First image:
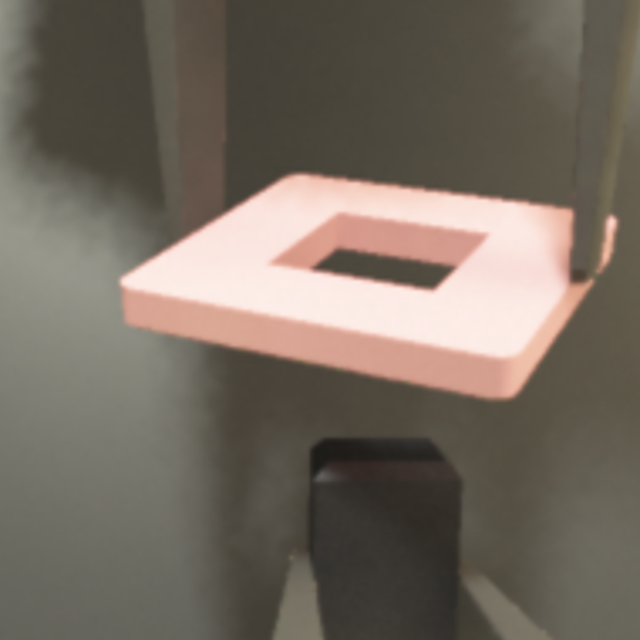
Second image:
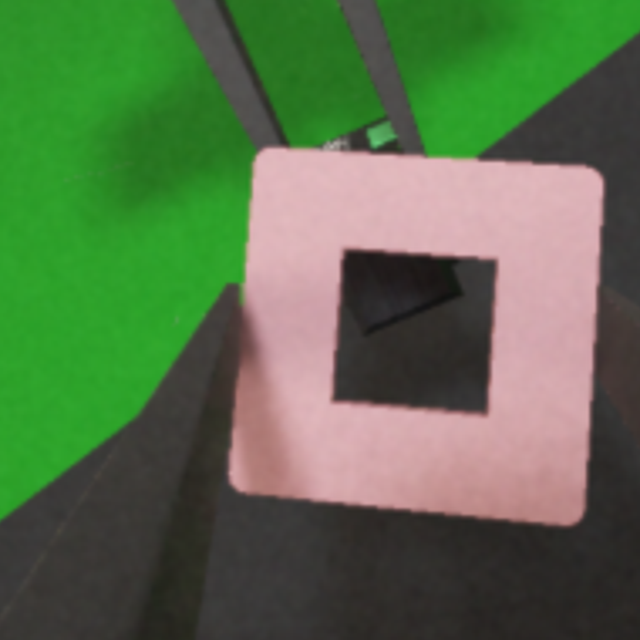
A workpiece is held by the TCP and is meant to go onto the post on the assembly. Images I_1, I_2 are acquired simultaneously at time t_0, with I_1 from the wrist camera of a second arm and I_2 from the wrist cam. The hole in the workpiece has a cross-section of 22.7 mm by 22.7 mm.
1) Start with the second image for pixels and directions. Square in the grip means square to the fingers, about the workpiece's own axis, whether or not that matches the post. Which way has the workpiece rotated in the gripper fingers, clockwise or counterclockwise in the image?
Clockwise

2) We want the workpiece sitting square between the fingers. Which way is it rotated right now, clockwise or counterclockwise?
Right now it's rotated clockwise, by 4°.

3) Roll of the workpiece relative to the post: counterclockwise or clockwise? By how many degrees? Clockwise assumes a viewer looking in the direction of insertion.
clockwise, 27°

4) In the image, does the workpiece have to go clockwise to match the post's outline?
No.

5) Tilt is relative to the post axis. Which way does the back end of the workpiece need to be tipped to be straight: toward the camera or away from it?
The back end needs to be tipped away from the camera.

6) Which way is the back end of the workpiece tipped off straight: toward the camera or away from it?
The back end is tipped toward the camera.

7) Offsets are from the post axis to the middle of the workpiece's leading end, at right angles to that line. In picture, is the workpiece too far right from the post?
Yes

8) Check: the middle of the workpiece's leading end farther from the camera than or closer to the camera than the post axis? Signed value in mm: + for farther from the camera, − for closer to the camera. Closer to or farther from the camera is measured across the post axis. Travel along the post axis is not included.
3.6
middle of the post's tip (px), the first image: [381, 448]
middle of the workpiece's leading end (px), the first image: [380, 286]
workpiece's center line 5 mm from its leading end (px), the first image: [381, 250]
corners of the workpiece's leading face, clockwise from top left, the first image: [117, 324], [293, 206], [613, 252], [509, 404]
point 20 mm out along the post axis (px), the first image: [385, 299]
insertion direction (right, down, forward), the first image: [0.00, 0.97, 0.25]
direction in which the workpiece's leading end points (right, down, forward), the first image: [0.02, 0.84, 0.54]
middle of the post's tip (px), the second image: [392, 270]
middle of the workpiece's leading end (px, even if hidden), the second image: [414, 330]
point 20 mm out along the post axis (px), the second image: [402, 306]
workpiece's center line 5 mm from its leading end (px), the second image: [414, 331]
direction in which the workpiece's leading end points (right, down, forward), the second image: [0.12, 0.08, 0.99]
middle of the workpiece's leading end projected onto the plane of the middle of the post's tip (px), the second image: [403, 289]
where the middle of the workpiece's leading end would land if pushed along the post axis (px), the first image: [376, 443]

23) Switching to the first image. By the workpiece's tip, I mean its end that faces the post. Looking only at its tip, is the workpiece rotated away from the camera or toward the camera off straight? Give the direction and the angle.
Away from the camera, 18°

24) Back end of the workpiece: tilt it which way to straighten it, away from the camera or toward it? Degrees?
Away from the camera, 18°
